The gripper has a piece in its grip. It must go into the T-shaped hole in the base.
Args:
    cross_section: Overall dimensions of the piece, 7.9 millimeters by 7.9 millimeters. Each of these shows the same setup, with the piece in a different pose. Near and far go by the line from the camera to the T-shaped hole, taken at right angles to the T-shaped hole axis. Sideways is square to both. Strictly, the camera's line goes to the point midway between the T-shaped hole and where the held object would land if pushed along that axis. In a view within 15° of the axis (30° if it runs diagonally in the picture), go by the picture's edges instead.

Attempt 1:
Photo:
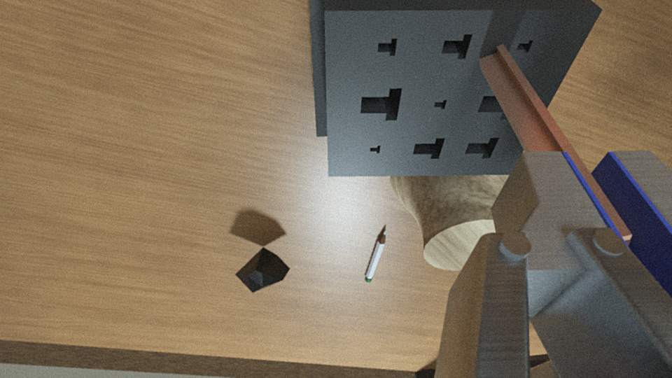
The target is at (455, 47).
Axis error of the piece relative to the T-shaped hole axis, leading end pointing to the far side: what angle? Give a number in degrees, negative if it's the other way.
0

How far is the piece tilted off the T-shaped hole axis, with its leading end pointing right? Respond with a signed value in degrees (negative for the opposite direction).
0

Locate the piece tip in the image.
(491, 58)

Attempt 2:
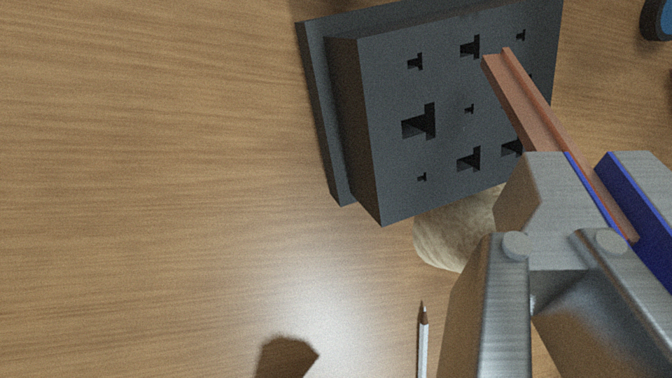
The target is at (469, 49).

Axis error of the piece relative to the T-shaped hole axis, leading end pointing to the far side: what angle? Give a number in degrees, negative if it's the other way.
16

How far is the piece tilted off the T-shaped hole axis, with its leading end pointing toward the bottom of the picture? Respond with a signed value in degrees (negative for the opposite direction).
-26

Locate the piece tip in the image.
(492, 58)

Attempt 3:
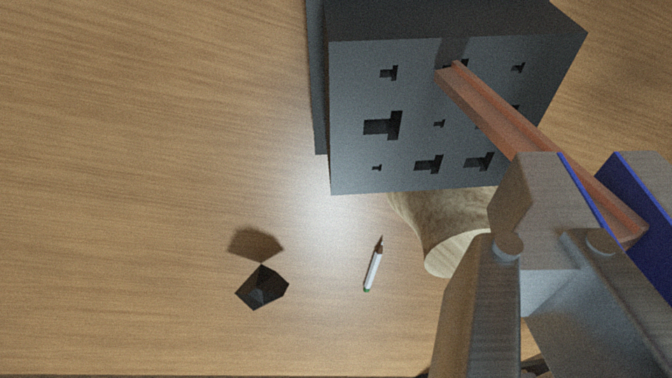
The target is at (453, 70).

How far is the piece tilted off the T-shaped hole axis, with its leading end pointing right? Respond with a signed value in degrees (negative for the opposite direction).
-10

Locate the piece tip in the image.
(444, 72)

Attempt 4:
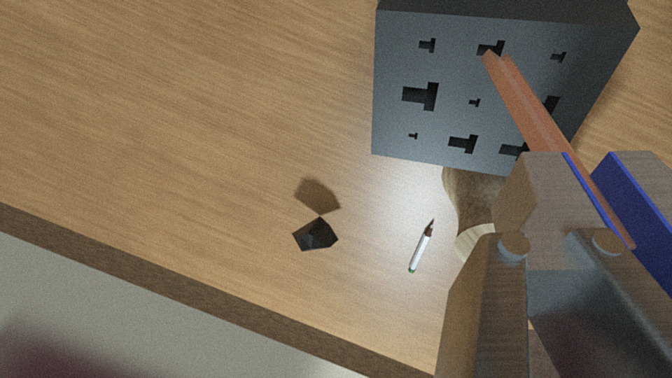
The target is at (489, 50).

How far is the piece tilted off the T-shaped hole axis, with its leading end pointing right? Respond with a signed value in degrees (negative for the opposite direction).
-17

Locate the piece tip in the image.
(491, 58)

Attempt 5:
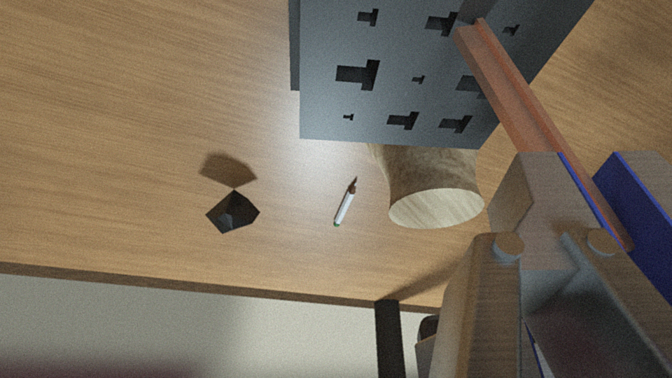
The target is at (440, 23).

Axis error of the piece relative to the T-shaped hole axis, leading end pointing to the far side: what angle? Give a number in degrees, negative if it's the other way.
-6

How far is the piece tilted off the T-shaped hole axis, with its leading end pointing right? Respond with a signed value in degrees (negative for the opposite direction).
-11

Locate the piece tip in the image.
(465, 30)

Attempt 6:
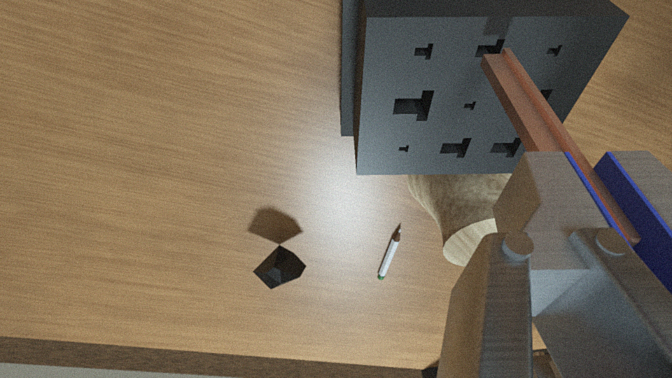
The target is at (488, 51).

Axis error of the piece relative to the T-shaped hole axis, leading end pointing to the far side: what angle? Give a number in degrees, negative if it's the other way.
0

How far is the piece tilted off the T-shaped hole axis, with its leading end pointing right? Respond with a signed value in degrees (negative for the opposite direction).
0

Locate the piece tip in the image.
(492, 58)

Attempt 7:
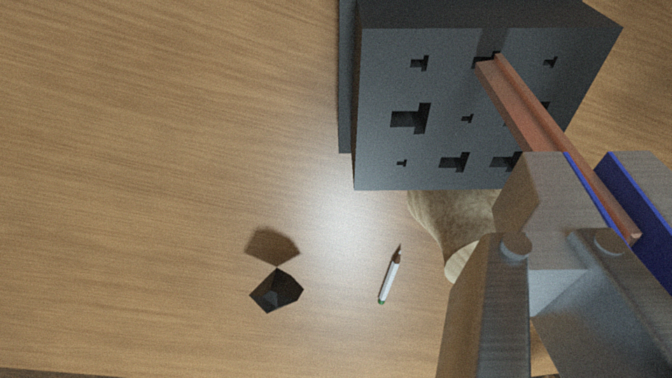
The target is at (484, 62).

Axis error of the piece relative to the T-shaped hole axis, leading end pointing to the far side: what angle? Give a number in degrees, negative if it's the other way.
-2

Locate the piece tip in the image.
(486, 65)

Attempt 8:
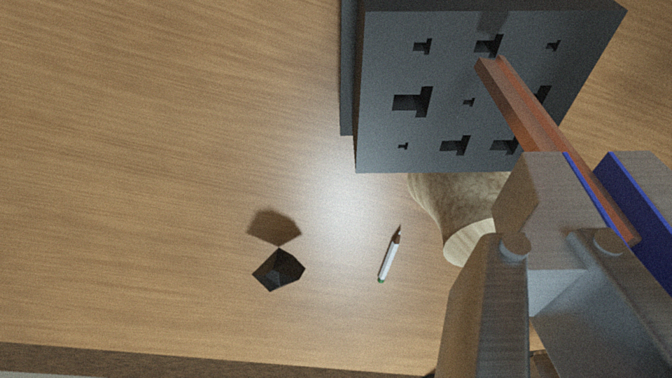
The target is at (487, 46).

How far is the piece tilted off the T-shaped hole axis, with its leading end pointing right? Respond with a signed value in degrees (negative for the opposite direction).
-1

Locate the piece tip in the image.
(486, 63)
